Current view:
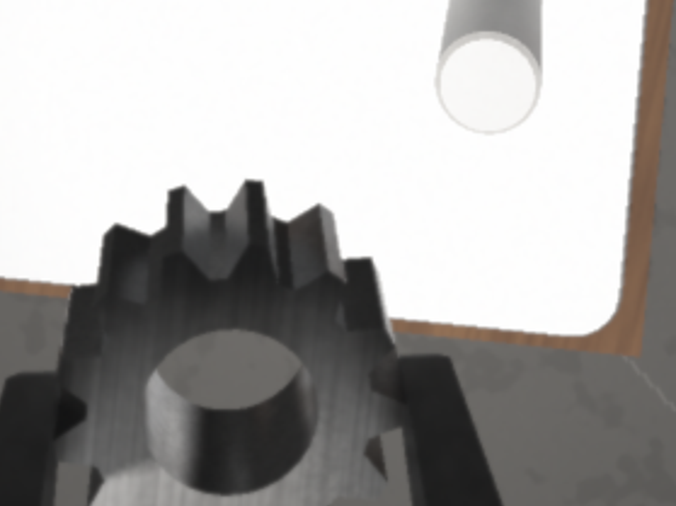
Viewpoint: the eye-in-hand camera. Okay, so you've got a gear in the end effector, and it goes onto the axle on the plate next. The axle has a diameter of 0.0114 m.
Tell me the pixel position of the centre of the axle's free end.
(487, 85)
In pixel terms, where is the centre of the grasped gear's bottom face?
(228, 333)
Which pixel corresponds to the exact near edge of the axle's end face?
(498, 41)
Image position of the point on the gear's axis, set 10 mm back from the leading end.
(229, 394)
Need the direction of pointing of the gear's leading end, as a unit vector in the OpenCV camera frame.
[-0.07, -0.14, 0.99]
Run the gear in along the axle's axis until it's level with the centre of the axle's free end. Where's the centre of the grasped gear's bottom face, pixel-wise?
(314, 89)
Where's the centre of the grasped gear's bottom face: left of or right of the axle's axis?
left
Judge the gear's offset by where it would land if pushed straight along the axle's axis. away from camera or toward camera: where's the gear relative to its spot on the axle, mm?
away from camera, 4.8 mm
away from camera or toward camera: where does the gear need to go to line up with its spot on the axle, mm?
toward camera, 4.8 mm
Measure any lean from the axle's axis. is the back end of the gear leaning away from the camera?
no
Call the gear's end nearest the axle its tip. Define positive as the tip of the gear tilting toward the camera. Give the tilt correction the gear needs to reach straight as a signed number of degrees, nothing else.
2
